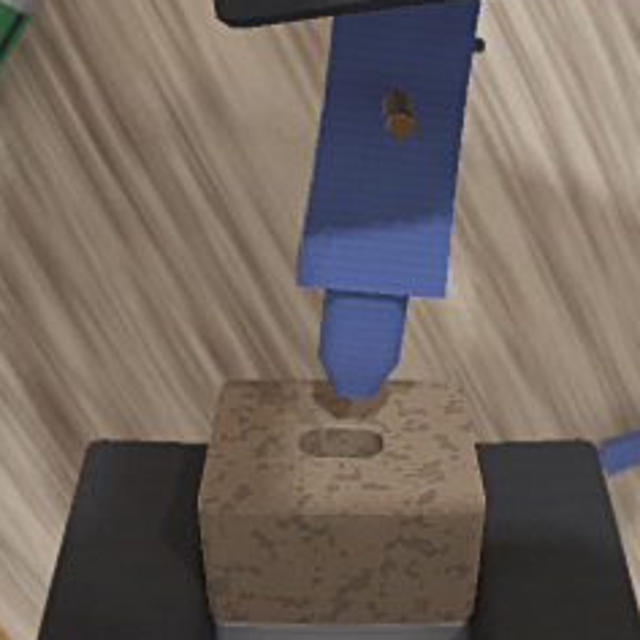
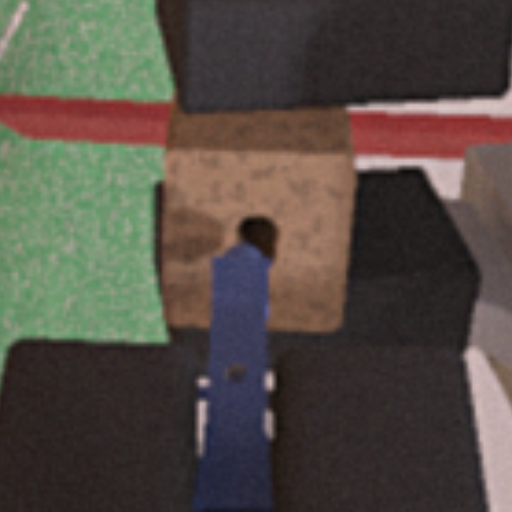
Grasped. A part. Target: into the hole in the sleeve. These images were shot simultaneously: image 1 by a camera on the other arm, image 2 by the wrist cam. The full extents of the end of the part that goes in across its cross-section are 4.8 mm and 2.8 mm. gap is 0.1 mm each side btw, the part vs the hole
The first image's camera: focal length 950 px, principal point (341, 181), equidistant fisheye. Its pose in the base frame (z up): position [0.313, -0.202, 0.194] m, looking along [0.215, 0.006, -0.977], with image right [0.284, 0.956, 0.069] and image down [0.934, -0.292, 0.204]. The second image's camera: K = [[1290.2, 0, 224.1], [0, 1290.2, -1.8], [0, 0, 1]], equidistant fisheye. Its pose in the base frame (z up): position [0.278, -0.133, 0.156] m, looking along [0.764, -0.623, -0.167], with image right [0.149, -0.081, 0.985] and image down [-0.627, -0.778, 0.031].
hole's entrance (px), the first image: (341, 441)
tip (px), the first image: (353, 392)
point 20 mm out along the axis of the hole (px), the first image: (341, 115)
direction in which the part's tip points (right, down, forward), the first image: [-0.11, 0.94, 0.33]
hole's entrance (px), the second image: (255, 244)
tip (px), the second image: (241, 257)
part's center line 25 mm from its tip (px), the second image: (234, 470)
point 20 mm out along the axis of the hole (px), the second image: (255, 425)
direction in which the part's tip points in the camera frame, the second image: [0.03, -0.29, 0.96]
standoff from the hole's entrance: 3 mm
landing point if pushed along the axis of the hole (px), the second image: (241, 236)
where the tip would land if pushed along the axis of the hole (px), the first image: (353, 431)

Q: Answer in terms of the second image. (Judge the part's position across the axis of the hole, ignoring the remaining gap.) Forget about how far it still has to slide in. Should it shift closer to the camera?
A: No

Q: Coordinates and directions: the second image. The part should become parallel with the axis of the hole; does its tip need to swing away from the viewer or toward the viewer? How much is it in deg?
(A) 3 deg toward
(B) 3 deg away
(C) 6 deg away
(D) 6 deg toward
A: D

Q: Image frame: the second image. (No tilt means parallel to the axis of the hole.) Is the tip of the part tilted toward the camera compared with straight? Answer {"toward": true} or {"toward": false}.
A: {"toward": false}

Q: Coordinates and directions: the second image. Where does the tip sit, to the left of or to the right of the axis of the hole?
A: left

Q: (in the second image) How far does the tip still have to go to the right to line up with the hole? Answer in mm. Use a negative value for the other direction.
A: 1

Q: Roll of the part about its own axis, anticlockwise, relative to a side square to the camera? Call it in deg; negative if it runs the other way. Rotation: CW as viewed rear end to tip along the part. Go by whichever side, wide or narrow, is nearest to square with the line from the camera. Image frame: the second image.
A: 0

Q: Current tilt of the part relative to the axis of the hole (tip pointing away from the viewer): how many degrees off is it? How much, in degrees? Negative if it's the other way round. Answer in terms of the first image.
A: -1

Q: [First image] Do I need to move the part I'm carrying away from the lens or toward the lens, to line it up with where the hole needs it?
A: I need to move it toward the lens.

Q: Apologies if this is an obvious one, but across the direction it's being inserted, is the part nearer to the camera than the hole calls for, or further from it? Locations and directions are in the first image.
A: further
